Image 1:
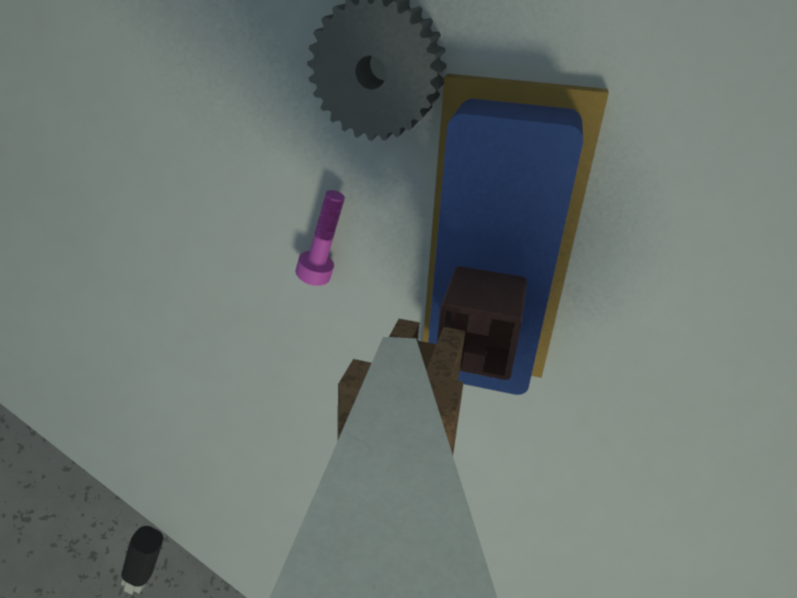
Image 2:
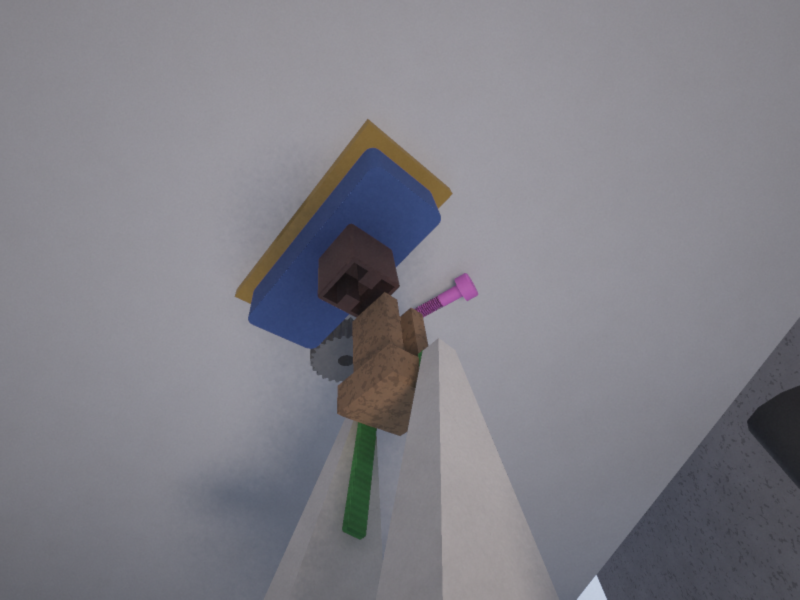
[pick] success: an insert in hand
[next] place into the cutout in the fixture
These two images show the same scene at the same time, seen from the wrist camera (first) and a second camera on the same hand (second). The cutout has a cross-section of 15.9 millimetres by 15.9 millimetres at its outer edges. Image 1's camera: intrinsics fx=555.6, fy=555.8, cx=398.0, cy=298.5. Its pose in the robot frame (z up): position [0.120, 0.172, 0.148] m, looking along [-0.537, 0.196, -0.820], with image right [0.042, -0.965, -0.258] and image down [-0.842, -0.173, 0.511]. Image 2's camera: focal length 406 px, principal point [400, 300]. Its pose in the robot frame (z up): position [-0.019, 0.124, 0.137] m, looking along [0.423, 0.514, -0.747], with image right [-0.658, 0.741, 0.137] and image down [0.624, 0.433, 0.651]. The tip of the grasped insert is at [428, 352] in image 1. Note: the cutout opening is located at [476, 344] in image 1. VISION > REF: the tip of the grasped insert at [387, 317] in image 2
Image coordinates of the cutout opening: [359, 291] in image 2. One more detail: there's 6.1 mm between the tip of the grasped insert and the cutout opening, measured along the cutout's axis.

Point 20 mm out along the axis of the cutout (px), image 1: [462, 399]
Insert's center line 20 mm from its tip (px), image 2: [393, 370]
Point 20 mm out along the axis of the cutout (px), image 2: [363, 338]
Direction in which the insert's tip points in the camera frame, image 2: [-0.10, -0.69, 0.71]
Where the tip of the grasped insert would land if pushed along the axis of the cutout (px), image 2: [385, 304]
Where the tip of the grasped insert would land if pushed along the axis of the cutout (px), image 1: [433, 337]

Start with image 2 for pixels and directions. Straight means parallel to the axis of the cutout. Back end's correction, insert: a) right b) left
a

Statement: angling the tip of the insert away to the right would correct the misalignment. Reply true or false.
false

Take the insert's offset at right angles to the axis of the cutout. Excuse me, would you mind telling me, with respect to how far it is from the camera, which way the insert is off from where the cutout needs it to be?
Too far from the camera

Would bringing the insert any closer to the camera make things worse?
No

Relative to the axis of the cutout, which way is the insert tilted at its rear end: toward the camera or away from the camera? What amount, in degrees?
Away, 3°

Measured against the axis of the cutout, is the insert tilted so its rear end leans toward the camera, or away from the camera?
Away
